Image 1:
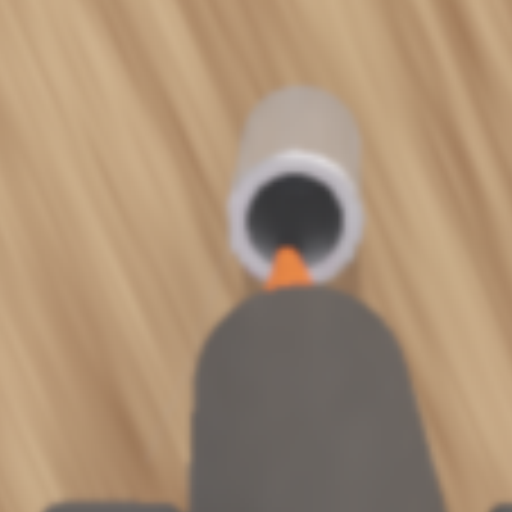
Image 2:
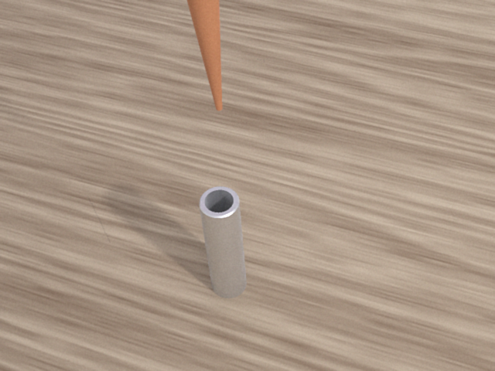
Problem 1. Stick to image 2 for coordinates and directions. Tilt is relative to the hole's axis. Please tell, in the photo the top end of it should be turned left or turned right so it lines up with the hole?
right
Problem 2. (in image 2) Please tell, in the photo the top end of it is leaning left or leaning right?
left
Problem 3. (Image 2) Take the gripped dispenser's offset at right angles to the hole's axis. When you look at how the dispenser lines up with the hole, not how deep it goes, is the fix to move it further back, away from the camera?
Yes
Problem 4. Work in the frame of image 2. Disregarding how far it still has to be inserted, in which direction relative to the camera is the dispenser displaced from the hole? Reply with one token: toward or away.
toward
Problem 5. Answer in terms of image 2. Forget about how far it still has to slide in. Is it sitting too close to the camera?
Yes
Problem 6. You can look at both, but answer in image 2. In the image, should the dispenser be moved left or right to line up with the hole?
Left
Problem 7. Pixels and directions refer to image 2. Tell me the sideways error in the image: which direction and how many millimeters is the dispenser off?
Right, 3.0 mm
